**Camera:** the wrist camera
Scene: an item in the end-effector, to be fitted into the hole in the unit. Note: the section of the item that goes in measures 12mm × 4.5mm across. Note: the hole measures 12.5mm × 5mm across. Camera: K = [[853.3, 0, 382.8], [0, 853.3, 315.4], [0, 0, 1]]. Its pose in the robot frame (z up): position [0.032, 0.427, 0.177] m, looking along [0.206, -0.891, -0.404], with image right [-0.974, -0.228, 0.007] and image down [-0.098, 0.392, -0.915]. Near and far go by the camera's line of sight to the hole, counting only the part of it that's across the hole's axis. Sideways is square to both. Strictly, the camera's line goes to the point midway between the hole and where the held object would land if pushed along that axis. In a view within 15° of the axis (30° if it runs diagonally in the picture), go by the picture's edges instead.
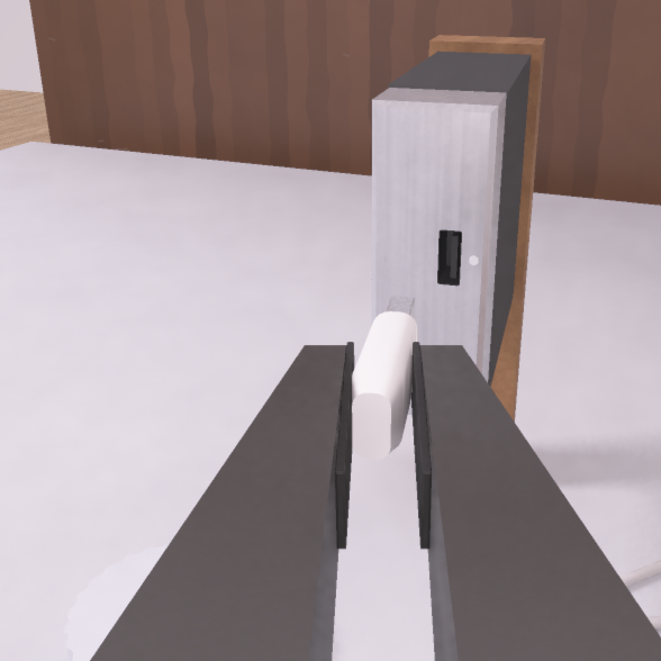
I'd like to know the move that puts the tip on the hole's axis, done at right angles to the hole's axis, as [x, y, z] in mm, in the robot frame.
[-4.5, 0.0, 4.7]
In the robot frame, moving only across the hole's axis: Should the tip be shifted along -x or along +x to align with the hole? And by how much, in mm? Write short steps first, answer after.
Move right ≈ 2.3 mm, along [-0.92, 0.00, -0.39]
Move farther from the camera ≈ -6.1 mm, along [0.39, 0.00, -0.92]
x: 2.3 × -0.92 + -6.1 × 0.39 = -4.5 mm
Final answer: 4.5 mm -x
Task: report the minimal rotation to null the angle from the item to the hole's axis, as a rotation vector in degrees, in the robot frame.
[-3, 0, -5]
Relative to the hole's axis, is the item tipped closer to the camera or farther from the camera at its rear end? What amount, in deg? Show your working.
Tip at [402, 326]
30 mm back along its center line: [381, 395]
If it were straight, that would be at [363, 402]
The difference has a component of 13.9 px closer to the camera
At about 5.38 px/mm, that's 13.9 / 5.38 = 2.6 mm
Its rear end leans asin(2.6 / 30) = 5° that way, so its tip points farther from the camera
Final answer: 5° closer
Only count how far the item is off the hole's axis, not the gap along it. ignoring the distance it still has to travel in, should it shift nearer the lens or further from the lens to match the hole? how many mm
nearer the lens, 6.1 mm
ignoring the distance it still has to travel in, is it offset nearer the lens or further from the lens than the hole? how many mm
further from the lens, 6.1 mm
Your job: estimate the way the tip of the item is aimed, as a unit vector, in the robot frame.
[0.10, -0.99, -0.05]
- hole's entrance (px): [449, 258]
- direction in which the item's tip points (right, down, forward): [0.13, -0.35, 0.93]
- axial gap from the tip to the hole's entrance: 26.8 mm
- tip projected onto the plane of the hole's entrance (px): [428, 276]
